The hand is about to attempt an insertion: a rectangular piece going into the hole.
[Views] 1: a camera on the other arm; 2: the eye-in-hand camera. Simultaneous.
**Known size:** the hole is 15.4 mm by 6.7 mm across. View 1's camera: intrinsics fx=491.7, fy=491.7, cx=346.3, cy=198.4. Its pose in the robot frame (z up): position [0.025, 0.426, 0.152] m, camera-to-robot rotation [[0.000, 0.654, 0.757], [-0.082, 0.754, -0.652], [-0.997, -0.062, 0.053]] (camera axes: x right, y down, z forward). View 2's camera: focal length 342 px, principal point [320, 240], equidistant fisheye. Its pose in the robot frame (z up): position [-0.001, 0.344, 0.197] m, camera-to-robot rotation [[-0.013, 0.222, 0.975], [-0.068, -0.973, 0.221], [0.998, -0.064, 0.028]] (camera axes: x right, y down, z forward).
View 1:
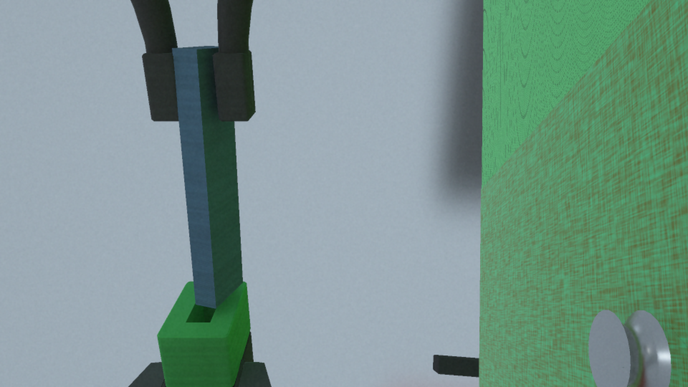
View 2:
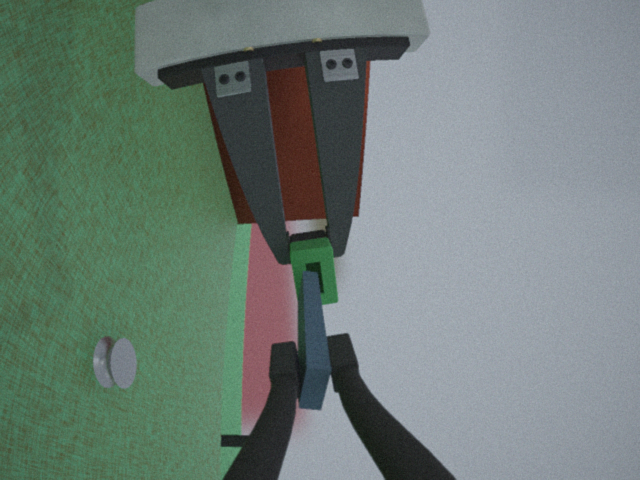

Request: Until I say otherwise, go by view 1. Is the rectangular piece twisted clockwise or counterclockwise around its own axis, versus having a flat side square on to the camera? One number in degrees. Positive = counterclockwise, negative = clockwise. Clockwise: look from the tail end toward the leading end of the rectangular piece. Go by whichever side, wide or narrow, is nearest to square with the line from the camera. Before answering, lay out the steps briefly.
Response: Across its leading end, its midline runs from [210, 291] to [230, 295]
Square to the camera, that would run from [208, 294] to [231, 291]
So it's rolled about 33° clockwise
Answer: -33
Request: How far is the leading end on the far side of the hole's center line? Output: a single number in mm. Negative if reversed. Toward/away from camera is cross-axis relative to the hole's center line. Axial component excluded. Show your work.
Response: View 1: leading end at [220, 293], hole at [205, 306]
View 2: leading end at [307, 287], hole at [314, 278]
Let g be the gap along the axis, d the offset away from view 1's camera, and s the offset to the right in view 1
s ≈ 4.5 mm
In view 1 it looks 2.9 mm out along the axis: 0.84 g + 0.54 d - 0.01 s = 2.9
In view 2 it looks 3.1 mm out along the axis: 0.36 g + 0.9 d + 0.25 s = 3.1
Solving: g = 2.8 mm, d = 1.1 mm
Answer: 1.1
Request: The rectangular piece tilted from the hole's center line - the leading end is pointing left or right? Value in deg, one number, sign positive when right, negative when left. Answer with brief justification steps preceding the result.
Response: Leading end at [220, 293]
50 mm back along its center line: [208, 120]
If it were straight, that would be at [201, 122]
The difference has a component of 7.3 px right
At about 4.11 px/mm, that's 7.3 / 4.11 = 1.8 mm
Its tail end leans asin(1.8 / 50) = 2° that way, so its leading end points left
Answer: -2
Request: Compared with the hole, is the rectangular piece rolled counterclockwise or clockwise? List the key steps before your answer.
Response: Across its leading end, its midline runs from [210, 291] to [230, 295]
Matched to the hole, that would run from [209, 292] to [231, 293]
So it's rolled about 17° clockwise
Answer: Clockwise
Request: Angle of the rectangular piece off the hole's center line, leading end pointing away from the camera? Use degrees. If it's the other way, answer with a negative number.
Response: -2
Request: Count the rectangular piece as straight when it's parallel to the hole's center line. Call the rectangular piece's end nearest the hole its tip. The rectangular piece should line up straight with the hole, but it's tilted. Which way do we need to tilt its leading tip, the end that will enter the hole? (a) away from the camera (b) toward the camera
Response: a
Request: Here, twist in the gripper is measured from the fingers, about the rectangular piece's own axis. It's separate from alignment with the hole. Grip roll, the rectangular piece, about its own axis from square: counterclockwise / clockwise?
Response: Clockwise
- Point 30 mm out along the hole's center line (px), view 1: [193, 209]
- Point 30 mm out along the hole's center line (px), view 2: [320, 307]
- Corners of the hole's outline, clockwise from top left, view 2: [305, 263], [320, 261], [324, 293], [309, 295]
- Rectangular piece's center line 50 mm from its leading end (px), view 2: [311, 352]
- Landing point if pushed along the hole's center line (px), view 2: [307, 285]
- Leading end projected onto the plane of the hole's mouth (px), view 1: [221, 301]
